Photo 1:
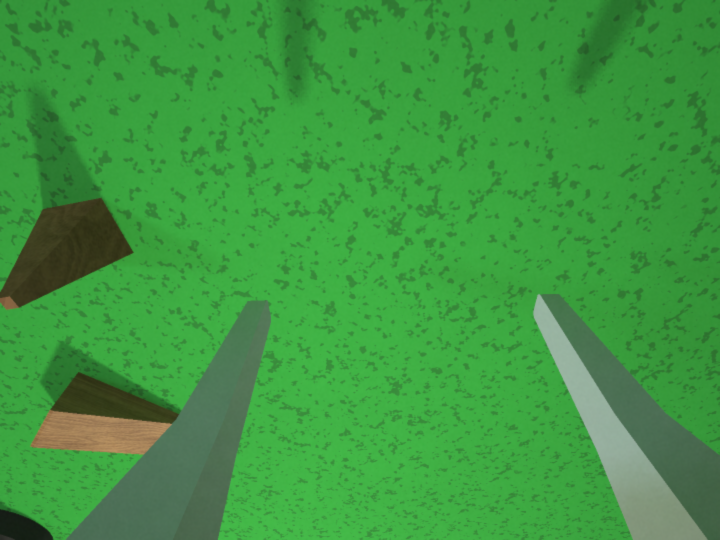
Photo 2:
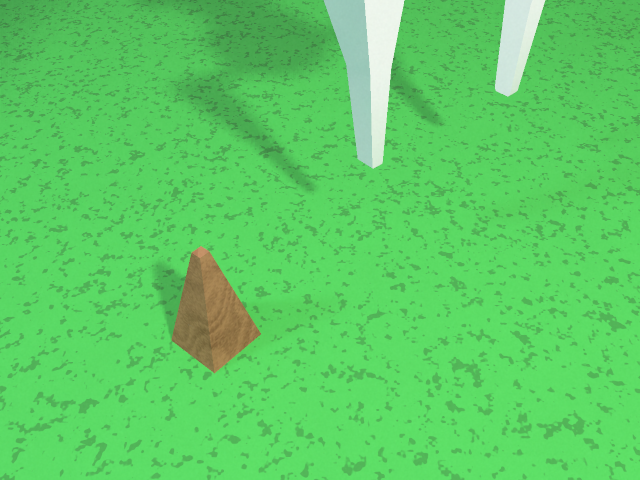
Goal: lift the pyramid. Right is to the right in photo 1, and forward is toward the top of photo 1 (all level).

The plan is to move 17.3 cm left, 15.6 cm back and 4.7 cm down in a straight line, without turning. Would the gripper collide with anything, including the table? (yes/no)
yes
